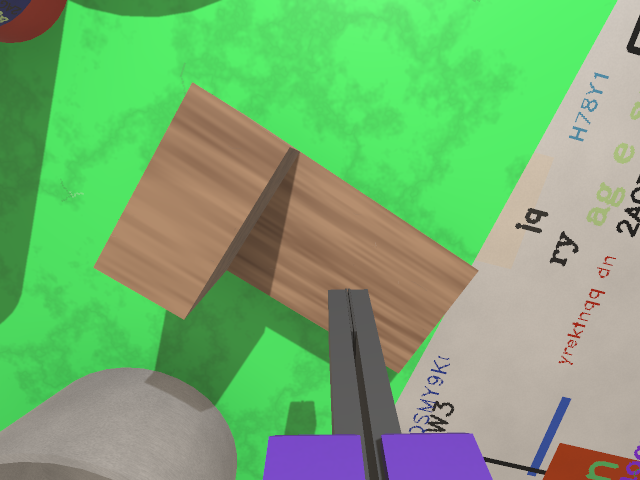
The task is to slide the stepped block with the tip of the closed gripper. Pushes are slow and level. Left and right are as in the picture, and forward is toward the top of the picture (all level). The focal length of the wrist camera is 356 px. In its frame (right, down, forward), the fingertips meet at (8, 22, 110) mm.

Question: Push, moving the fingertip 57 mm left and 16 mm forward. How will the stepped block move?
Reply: It slides, and turns clockwise by about 5° (seen from above).

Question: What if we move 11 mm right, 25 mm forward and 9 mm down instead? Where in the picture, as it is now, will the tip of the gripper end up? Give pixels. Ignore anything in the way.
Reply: (380, 228)

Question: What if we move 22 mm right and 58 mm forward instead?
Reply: (429, 117)

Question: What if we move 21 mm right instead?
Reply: (416, 312)
